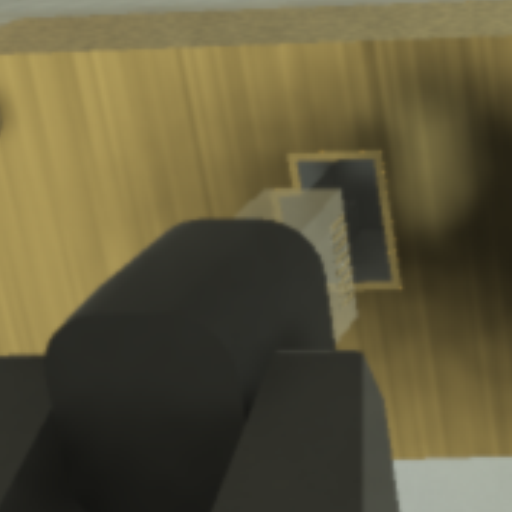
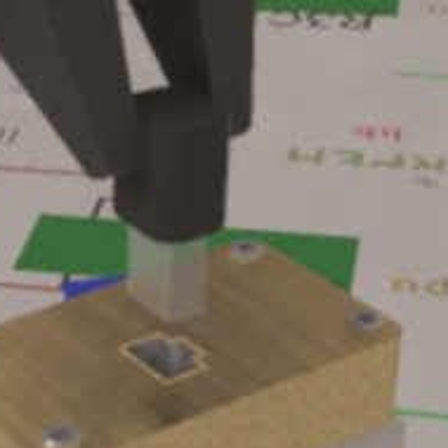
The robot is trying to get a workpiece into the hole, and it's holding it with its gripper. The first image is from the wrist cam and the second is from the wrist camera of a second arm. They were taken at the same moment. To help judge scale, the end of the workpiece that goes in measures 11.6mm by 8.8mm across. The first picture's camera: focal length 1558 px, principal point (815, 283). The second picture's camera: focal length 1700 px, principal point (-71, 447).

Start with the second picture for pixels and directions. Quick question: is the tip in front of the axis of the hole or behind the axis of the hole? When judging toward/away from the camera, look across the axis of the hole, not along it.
In front
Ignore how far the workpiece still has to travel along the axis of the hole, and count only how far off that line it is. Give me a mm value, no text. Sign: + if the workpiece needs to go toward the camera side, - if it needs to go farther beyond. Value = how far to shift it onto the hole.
-1.0
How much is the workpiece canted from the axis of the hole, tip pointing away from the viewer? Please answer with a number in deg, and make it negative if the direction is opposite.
-1
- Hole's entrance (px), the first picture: (345, 222)
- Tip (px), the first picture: (312, 252)
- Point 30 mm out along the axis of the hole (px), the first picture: (230, 354)
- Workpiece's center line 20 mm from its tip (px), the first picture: (225, 347)
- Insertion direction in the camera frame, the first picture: [0.01, -0.37, 0.93]
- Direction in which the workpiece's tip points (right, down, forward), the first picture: [0.02, -0.37, 0.93]
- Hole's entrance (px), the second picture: (162, 357)
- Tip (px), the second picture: (165, 304)
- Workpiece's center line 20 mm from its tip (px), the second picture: (169, 189)
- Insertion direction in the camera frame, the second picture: [0.06, 0.82, 0.57]
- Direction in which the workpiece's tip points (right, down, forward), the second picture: [0.05, 0.83, 0.56]
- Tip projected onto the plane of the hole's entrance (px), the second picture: (164, 361)
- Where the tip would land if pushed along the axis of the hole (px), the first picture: (347, 212)
